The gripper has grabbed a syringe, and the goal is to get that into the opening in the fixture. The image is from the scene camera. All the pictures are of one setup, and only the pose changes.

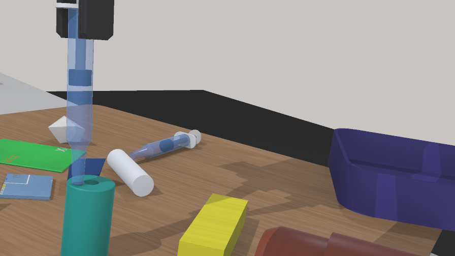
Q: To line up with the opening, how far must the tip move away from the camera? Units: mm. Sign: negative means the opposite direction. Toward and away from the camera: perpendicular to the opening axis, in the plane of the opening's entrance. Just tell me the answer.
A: 3.1
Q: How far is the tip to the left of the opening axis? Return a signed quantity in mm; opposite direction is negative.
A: 5.1
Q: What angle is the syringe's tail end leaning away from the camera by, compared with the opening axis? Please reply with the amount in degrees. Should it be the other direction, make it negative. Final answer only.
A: 5.6
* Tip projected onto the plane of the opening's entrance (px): (77, 184)
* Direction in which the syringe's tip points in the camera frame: [-0.06, 0.99, 0.13]

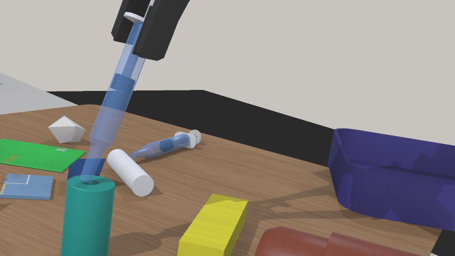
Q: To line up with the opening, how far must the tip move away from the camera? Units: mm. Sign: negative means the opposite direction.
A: 1.9
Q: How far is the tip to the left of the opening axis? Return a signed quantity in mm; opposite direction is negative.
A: 2.6
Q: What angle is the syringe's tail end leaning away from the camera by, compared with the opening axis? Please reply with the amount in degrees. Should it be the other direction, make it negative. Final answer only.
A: 14.1
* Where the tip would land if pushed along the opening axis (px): (84, 183)
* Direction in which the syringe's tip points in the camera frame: [-0.35, 0.93, -0.09]

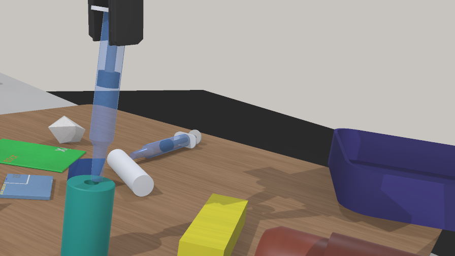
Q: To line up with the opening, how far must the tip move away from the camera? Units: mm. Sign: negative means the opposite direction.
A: -2.3
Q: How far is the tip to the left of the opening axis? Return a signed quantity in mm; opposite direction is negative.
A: -1.9
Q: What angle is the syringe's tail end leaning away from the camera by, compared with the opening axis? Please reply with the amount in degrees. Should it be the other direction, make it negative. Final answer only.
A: 2.4
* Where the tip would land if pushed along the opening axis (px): (96, 180)
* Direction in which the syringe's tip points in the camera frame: [-0.15, 0.97, 0.17]

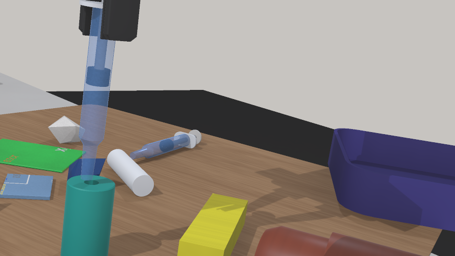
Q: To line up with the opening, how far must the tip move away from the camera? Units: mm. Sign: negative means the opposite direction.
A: 1.4
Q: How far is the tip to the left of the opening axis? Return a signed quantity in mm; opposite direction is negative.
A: 2.0
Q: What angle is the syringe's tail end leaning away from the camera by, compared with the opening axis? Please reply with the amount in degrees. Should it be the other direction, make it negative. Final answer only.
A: -2.5
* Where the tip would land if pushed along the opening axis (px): (86, 183)
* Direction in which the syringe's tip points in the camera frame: [-0.17, 0.95, 0.25]

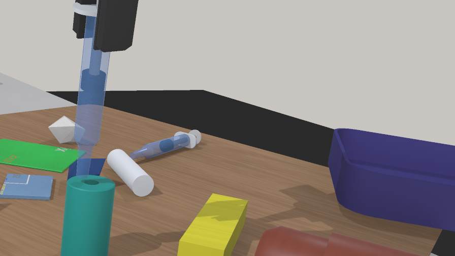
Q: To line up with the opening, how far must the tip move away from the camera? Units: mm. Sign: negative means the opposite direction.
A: 0.2
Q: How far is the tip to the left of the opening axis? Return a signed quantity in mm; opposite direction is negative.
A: 3.8
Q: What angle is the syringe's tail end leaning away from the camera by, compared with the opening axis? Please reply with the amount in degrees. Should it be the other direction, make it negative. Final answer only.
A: -14.1
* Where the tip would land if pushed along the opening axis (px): (81, 181)
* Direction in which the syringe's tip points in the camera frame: [-0.21, 0.88, 0.43]
